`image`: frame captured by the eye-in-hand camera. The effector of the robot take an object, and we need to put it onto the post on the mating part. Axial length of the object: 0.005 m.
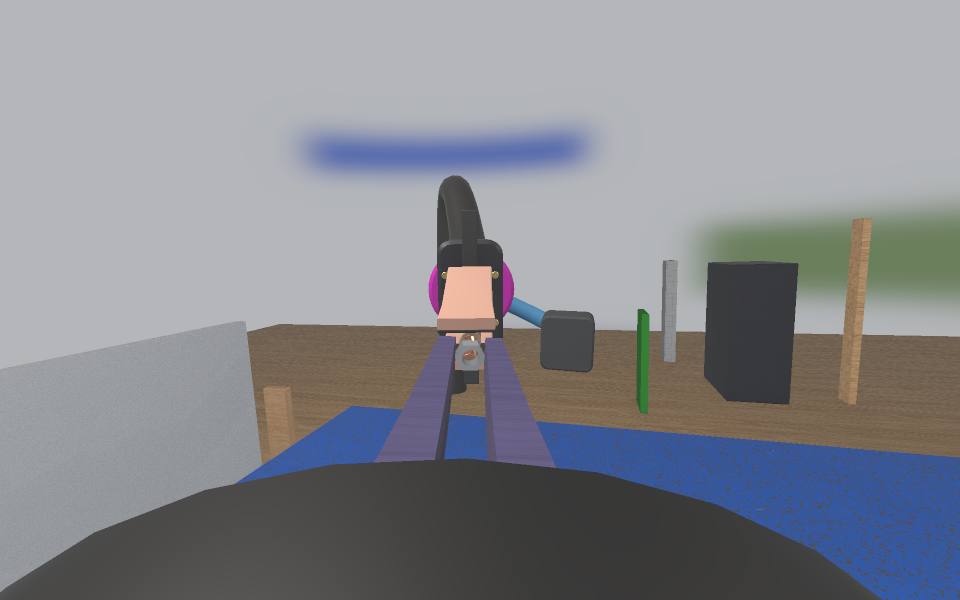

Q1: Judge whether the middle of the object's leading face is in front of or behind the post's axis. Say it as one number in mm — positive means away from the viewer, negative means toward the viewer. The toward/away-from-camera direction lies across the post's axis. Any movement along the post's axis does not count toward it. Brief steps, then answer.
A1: Leading end at (469, 352), post at (469, 360)
Gap along the axis ≈ 3.0 mm
Pushed straight on, it lands at (469, 349)
Its miss has a component of 11.3 px toward the viewer
Scale that way ≈ 2.47 px/mm
Offset = 11.3 / 2.47 = 4.6 mm
Final answer: -4.6
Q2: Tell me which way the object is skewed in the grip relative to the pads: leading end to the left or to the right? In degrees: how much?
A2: Left, 7 degrees
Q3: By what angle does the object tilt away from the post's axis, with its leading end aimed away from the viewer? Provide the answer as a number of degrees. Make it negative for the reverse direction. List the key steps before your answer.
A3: Leading end at (469, 352)
10 mm back along its center line: (472, 363)
If it were straight, that would be at (468, 363)
The difference has a component of 0.0 px toward the viewer
At about 2.7 px/mm, that's 0.0 / 2.7 = 0.0 mm
Its back end leans asin(0.0 / 10) = 0° that way
Final answer: 0
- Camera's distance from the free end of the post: 14.5 cm
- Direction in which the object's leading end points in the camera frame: [-0.14, -0.25, 0.96]
